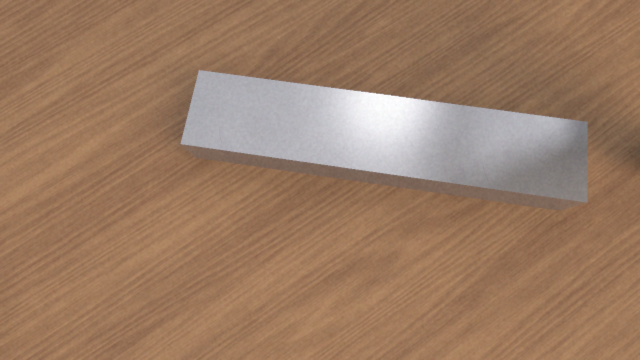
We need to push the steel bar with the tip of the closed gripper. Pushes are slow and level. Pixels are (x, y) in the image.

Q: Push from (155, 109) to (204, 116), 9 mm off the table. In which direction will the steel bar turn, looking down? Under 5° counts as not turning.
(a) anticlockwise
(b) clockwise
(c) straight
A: c
